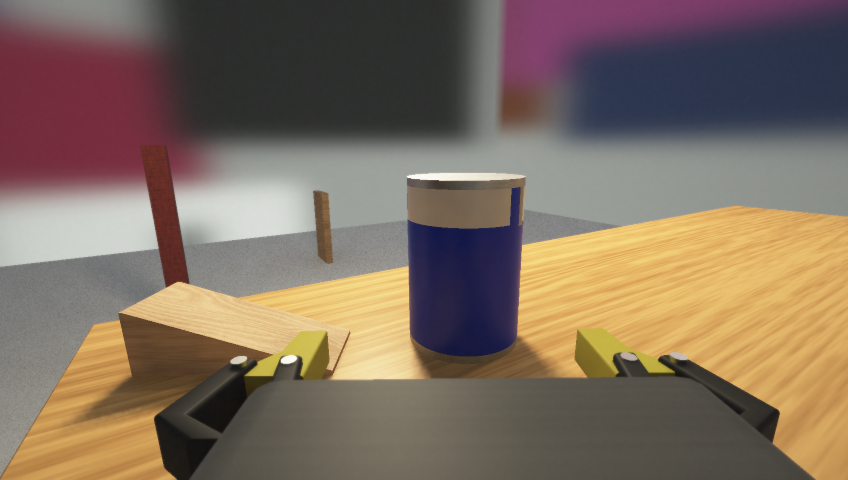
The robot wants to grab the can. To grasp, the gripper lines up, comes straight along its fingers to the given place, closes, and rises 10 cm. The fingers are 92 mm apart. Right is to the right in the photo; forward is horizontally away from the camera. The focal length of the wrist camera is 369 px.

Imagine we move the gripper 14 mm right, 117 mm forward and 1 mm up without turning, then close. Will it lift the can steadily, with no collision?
Yes.

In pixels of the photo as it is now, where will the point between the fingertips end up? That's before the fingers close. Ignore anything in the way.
[460, 256]
